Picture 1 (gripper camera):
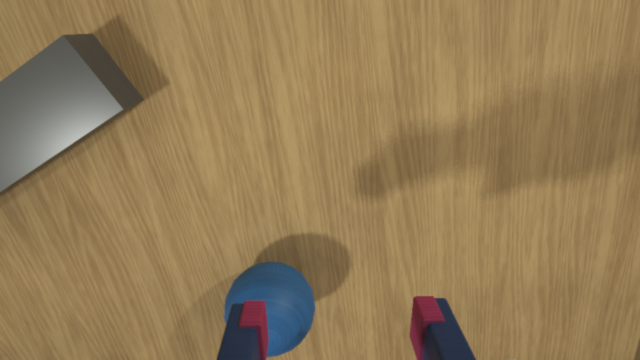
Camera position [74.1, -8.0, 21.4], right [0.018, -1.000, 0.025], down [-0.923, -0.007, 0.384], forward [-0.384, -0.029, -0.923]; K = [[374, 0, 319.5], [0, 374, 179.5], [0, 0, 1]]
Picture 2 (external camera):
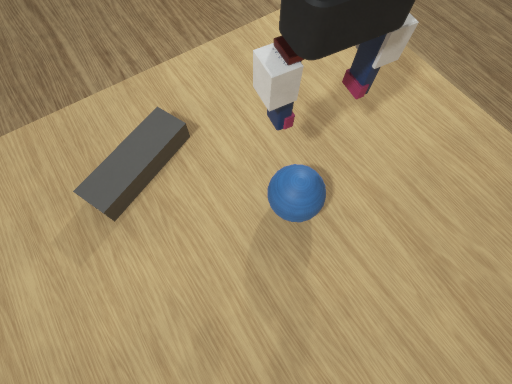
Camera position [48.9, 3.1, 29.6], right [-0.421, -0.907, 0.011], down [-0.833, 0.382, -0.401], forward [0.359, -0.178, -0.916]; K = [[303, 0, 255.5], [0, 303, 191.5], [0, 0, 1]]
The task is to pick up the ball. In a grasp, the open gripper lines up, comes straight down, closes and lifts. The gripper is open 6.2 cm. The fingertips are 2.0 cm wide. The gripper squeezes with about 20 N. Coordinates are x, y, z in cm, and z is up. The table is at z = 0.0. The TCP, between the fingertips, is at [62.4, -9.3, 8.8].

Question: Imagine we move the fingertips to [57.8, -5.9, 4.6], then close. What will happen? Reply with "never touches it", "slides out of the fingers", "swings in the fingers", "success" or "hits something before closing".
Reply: slides out of the fingers
